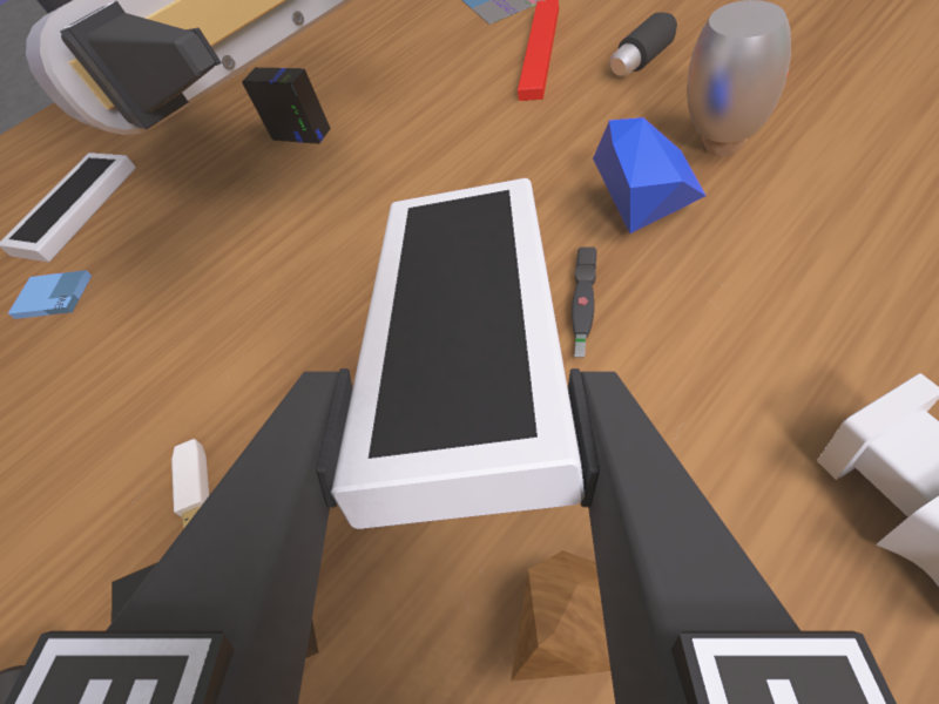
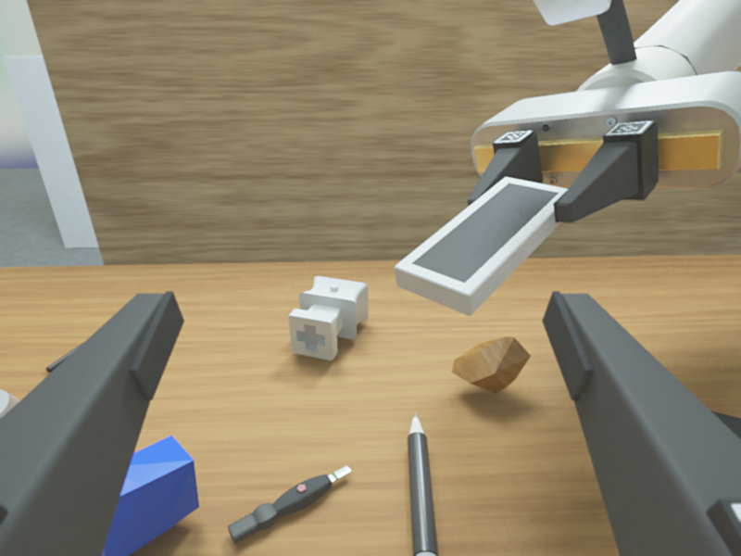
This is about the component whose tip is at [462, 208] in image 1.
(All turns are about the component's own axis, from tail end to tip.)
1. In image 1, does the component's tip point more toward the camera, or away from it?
away

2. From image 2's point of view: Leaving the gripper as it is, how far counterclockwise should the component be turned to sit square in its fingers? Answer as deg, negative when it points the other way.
11.1

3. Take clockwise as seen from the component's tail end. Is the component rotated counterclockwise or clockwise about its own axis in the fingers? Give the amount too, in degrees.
11.1° counterclockwise

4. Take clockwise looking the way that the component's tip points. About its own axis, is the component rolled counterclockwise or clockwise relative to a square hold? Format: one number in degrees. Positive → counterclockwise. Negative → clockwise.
11.1
